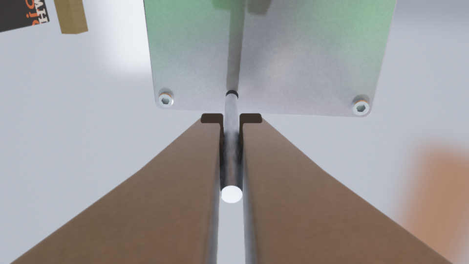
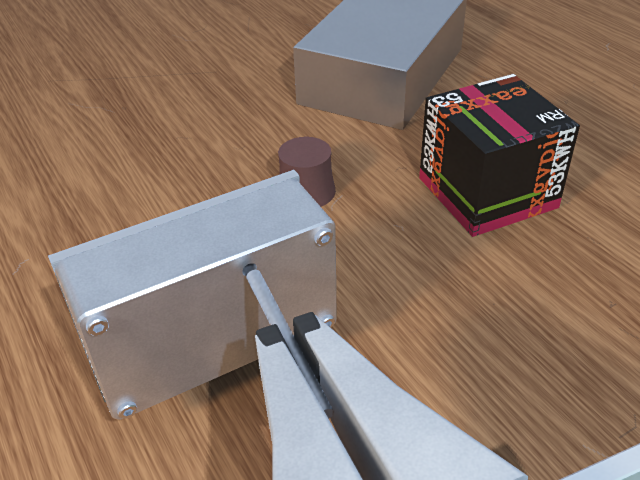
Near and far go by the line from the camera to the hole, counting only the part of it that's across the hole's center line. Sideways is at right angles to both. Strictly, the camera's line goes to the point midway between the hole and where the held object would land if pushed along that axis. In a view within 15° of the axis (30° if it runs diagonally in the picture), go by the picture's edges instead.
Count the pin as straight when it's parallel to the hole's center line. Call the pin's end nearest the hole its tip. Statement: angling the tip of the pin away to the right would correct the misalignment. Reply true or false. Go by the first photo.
true

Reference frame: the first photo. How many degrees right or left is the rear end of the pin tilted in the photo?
6° right.

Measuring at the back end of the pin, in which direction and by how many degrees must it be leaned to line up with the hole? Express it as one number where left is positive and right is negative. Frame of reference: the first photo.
+6°
